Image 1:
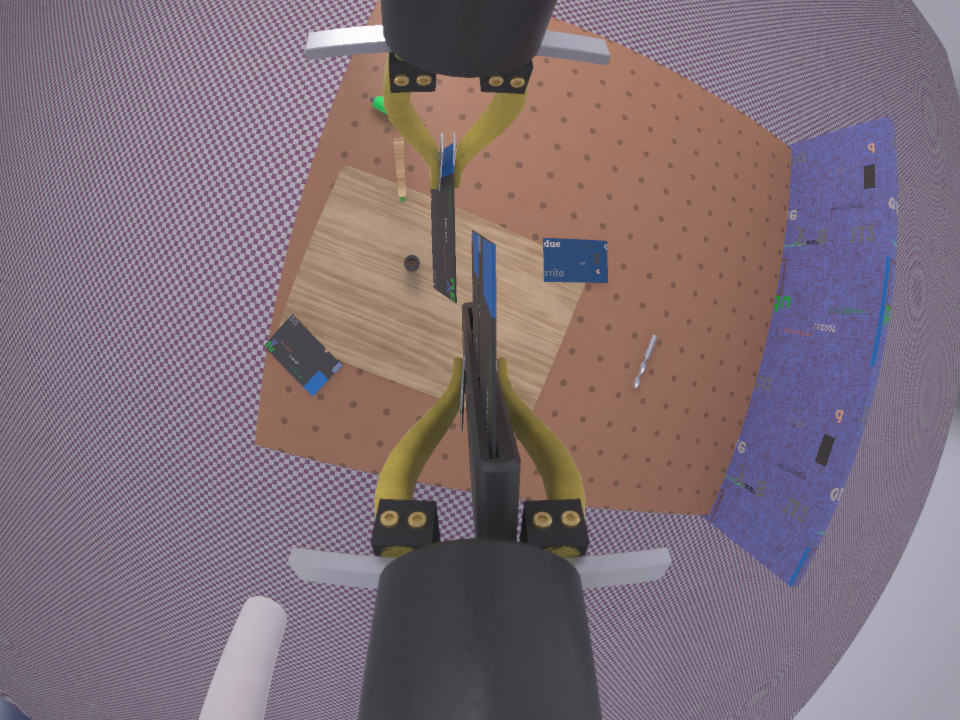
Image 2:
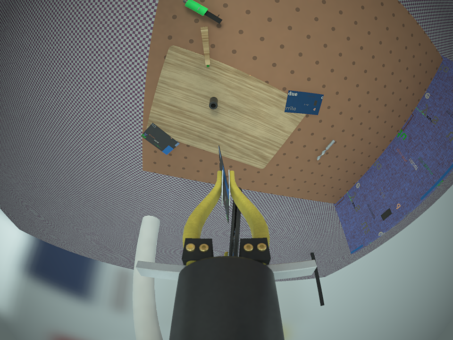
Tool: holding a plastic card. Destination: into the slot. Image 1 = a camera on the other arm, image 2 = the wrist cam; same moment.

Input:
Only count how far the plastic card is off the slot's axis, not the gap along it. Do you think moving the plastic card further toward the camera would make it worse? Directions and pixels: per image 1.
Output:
No

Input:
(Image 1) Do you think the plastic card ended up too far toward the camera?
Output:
No

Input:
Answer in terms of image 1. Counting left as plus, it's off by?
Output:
15.8 mm

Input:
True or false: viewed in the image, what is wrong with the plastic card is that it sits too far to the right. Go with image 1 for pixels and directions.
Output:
False

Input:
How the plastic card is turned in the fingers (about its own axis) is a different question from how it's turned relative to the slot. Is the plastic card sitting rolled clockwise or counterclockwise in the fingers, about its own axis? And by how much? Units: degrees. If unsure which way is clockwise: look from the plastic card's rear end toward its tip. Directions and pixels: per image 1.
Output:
10 deg counterclockwise

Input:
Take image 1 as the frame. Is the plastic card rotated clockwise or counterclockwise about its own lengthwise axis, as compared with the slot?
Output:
Counterclockwise

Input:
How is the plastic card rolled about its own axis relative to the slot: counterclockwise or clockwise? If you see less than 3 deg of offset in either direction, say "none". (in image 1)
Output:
Counterclockwise
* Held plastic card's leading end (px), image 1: (443, 295)
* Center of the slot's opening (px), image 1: (471, 317)
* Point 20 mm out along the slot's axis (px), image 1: (470, 283)
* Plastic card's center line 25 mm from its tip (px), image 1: (442, 253)
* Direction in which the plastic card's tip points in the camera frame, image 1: [0.01, 0.94, 0.33]
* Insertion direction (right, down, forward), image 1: [0.01, 0.94, 0.33]
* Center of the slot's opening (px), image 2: (235, 216)
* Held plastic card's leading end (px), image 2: (224, 204)
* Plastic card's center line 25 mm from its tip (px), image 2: (224, 195)
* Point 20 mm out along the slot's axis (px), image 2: (236, 210)
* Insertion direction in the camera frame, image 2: [0.00, 0.57, 0.82]
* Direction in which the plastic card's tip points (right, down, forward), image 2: [0.00, 0.57, 0.82]
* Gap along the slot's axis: 0.0117 m
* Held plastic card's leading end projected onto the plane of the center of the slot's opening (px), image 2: (224, 208)
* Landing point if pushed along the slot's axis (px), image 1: (444, 314)
